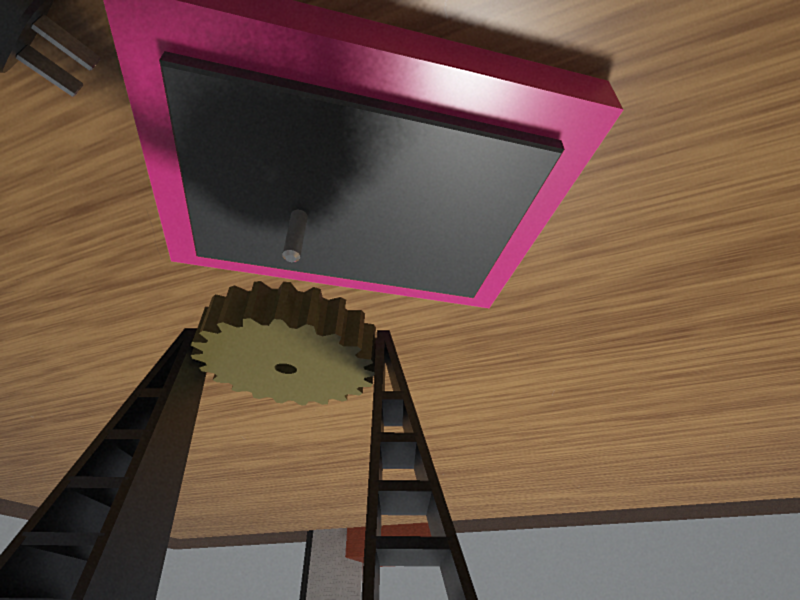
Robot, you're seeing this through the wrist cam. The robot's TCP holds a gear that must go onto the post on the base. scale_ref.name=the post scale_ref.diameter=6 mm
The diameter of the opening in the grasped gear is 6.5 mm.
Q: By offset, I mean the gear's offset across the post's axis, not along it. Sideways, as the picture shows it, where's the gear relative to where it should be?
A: Too far right
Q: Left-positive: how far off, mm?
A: -5 mm
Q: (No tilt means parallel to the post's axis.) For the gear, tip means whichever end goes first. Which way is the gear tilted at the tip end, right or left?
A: Right
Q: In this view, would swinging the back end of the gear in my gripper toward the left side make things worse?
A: Yes
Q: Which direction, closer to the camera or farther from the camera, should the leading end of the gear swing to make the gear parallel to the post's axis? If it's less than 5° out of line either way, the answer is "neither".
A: neither
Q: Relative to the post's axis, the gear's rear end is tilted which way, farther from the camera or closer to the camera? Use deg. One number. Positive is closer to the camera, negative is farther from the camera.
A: -0.8
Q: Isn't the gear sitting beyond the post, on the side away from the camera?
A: Yes
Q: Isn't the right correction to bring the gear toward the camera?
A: Yes
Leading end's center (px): [293, 334]
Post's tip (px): [290, 258]
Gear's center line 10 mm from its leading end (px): [286, 363]
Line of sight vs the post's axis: 49.9°
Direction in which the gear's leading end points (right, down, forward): [0.04, -0.81, 0.59]
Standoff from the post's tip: 28 mm
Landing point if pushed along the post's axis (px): [305, 265]
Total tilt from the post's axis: 1.8°
